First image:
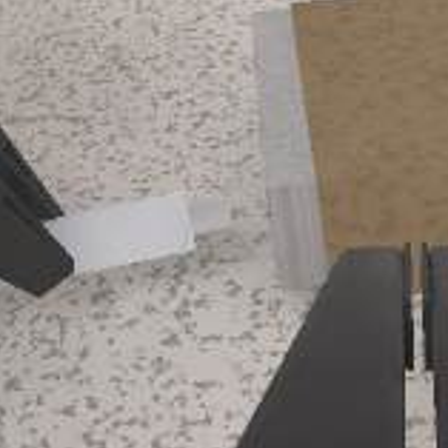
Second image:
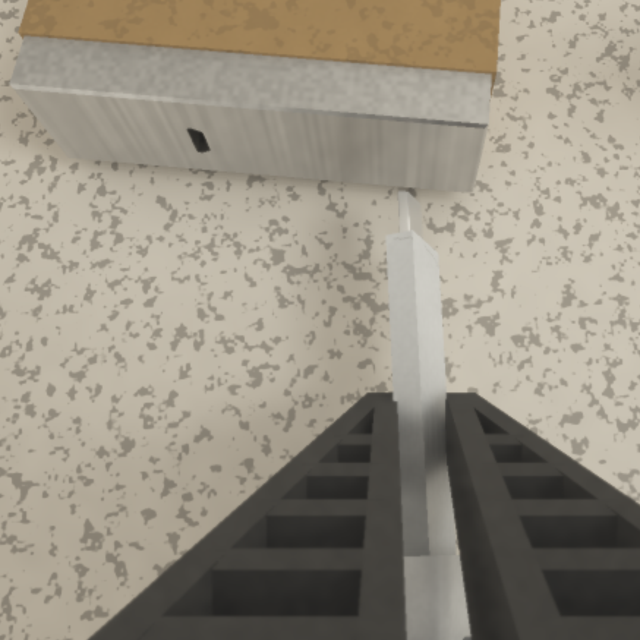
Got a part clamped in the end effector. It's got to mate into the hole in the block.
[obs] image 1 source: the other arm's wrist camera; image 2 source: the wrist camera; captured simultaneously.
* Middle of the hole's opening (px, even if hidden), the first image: (261, 116)
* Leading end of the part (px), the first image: (230, 211)
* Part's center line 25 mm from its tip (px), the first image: (91, 240)
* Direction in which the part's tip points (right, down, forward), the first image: [0.96, -0.21, 0.21]
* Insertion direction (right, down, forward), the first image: [0.99, -0.13, 0.10]
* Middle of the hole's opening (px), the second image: (199, 141)
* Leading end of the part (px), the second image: (410, 198)
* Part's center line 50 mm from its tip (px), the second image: (429, 564)
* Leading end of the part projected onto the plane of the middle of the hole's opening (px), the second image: (414, 156)
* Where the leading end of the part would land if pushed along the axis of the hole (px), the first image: (269, 206)
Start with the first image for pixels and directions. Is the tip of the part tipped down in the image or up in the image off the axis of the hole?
Up
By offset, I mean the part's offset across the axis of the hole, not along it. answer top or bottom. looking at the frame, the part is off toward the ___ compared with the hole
bottom
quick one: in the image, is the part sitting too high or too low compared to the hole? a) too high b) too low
b
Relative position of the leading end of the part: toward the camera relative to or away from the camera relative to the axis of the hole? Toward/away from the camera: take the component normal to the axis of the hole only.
Toward
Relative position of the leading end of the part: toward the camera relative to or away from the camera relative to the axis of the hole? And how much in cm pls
Toward, 2.83 cm
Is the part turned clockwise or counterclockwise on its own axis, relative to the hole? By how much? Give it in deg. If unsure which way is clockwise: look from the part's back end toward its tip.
Counterclockwise, 24 degrees
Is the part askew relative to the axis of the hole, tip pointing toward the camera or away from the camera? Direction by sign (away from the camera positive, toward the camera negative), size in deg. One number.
7
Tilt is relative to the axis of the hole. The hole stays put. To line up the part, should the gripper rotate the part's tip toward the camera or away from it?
Rotate the tip 7° toward the camera.
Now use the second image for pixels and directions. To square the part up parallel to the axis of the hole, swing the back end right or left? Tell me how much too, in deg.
Left, 8 degrees
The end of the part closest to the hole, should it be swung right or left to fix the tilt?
It should be swung right.
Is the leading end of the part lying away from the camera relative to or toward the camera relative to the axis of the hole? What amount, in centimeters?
Toward, 0.64 cm
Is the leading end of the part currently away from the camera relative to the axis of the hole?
No
